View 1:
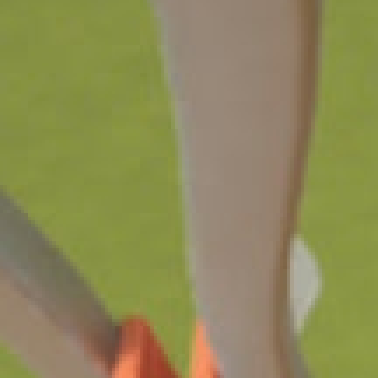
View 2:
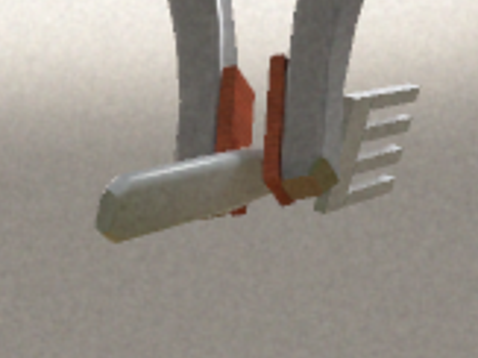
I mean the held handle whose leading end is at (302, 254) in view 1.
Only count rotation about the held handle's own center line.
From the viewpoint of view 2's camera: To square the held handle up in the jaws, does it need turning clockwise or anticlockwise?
Anticlockwise
